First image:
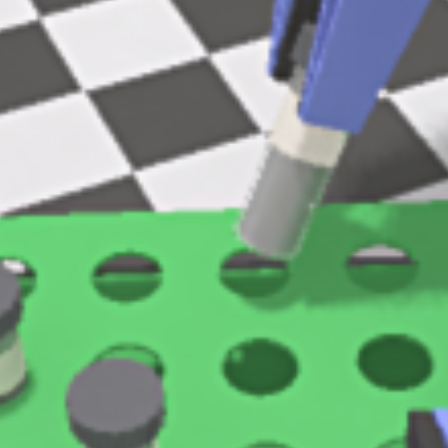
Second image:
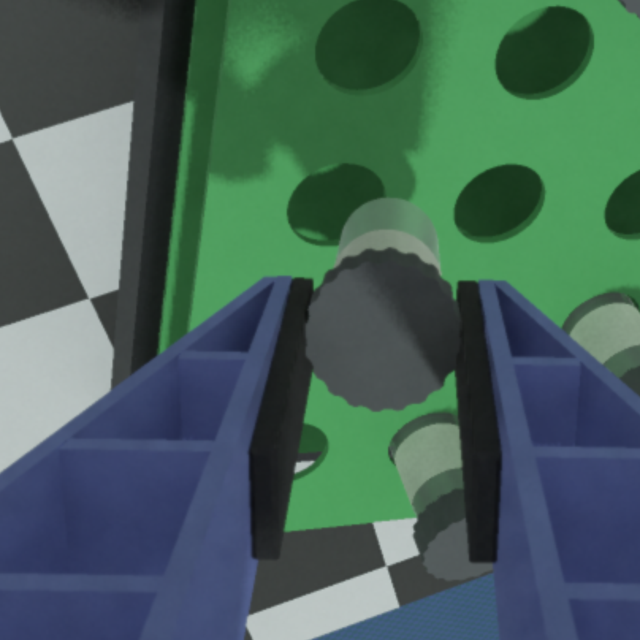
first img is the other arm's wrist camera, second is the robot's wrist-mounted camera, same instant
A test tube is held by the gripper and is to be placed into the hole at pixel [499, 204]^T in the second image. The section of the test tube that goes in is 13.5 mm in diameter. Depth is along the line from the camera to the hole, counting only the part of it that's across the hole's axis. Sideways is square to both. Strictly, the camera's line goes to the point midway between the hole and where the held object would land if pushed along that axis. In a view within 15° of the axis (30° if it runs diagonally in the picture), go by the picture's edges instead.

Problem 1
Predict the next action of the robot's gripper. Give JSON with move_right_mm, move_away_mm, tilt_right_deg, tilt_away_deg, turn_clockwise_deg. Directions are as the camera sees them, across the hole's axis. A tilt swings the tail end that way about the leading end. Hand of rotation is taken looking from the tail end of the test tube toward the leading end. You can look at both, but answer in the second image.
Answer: {"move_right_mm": 16.8, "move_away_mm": 13.6, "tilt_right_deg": 4, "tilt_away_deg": 30, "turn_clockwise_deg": 0}
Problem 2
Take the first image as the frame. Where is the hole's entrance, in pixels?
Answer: (260, 366)
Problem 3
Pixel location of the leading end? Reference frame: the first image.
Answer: (263, 245)
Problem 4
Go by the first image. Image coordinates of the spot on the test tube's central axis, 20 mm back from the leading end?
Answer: (301, 152)
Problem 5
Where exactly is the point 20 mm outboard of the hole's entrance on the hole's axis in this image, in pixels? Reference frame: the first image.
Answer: (260, 294)
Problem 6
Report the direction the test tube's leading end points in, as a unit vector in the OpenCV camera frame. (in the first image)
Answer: [-0.34, 0.83, 0.44]
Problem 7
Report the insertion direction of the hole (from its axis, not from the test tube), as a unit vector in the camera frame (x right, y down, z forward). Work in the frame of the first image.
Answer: [0.03, 0.64, 0.77]
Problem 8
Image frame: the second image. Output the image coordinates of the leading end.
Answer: (389, 244)
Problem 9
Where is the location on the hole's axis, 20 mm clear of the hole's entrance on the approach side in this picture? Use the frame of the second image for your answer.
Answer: (548, 288)
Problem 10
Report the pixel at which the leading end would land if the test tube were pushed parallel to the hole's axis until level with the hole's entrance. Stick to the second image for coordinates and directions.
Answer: (367, 196)
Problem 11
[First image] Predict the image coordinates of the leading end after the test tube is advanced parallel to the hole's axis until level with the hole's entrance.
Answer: (263, 286)
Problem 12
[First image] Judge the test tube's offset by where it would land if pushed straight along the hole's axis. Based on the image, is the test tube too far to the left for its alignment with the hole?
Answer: No
